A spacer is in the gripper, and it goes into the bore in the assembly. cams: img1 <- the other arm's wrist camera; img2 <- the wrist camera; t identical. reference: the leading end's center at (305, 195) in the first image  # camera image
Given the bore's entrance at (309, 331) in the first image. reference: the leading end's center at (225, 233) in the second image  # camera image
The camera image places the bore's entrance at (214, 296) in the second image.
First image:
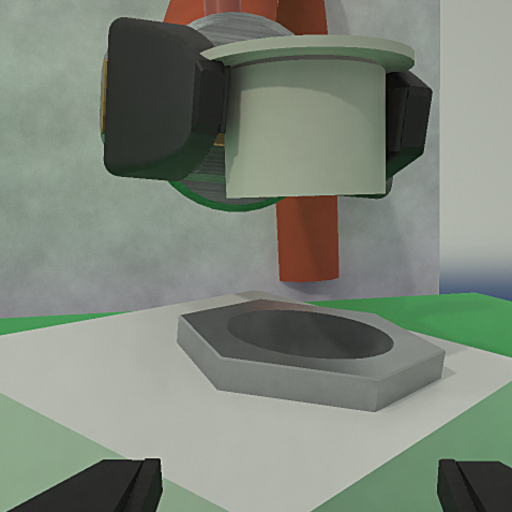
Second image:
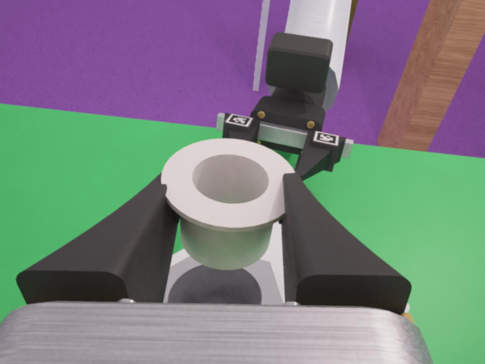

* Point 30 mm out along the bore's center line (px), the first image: (324, 202)
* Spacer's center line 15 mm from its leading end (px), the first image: (304, 124)
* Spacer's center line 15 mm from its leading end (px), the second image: (228, 205)
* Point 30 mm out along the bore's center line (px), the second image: (210, 242)
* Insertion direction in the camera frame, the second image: [0.02, 0.83, 0.56]
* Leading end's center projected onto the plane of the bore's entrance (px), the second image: (228, 289)
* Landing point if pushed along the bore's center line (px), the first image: (290, 335)
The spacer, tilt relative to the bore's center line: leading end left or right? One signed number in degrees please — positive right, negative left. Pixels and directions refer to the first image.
8
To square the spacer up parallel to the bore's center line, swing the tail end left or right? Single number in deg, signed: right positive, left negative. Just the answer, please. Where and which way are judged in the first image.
8
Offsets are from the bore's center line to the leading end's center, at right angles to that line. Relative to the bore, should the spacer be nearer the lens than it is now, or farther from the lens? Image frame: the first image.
Farther
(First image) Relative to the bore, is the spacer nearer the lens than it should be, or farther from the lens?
Nearer
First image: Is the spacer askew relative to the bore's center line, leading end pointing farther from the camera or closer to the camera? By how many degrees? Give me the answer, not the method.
4° closer
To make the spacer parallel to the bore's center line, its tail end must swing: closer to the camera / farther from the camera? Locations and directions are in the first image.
Closer
